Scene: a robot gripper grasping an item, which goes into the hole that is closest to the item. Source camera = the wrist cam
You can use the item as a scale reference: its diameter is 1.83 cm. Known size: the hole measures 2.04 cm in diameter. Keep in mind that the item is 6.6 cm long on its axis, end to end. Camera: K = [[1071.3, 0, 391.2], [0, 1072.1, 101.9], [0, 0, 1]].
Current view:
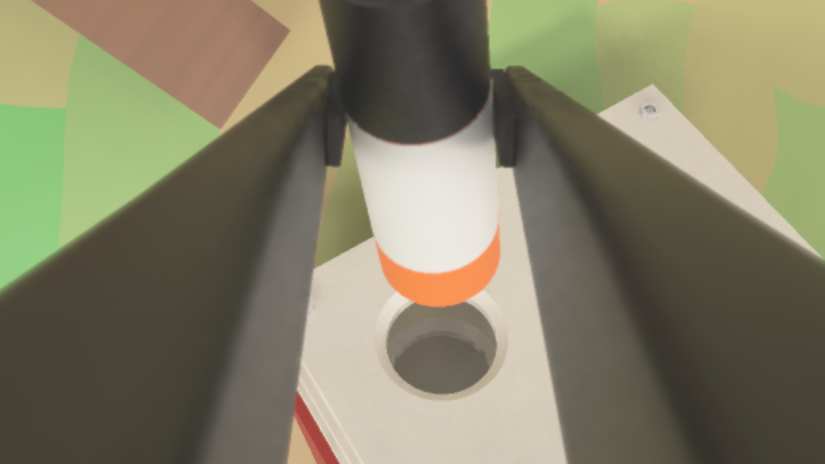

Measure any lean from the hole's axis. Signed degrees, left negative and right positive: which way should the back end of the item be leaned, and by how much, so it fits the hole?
+4°

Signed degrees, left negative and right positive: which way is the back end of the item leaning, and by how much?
-4°

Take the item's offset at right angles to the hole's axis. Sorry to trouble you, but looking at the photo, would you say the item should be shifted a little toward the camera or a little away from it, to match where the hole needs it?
away

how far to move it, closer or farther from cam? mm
farther, 3.9 mm

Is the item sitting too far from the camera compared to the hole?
No
